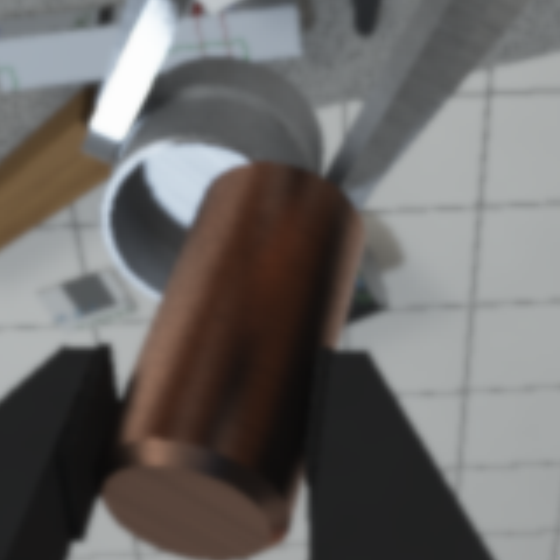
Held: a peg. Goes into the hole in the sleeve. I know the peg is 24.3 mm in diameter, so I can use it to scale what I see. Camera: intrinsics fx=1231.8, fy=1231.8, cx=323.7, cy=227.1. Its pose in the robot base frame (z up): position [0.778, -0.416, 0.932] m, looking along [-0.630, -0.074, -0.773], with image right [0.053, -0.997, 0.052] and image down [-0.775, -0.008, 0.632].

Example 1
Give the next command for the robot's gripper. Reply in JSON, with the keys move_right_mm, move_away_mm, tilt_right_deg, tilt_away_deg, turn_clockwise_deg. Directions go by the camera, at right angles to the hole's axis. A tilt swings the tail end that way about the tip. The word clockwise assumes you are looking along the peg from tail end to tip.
{"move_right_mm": -11.6, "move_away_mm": 10.0, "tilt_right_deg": 4, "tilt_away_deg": -17, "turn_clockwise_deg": 0}

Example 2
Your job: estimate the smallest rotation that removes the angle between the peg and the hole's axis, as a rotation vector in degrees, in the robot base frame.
[7, 16, -3]

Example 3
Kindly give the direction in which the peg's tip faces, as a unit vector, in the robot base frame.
[0.13, -0.25, -0.96]

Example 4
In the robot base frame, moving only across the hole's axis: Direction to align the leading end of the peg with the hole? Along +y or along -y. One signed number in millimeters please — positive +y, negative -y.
13.2

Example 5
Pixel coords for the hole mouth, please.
[200, 229]

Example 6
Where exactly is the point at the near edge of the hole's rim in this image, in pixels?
[219, 148]

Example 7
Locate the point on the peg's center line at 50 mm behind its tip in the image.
[186, 514]

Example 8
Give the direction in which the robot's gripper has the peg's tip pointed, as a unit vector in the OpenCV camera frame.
[0.21, -0.70, 0.68]

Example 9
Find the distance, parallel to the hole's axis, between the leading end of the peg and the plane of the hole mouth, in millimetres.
7.0 mm

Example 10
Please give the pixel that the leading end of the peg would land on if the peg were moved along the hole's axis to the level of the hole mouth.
[289, 192]

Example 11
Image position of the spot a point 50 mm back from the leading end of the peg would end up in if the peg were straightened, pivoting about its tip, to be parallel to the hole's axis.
[242, 439]

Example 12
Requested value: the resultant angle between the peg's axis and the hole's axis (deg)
18°
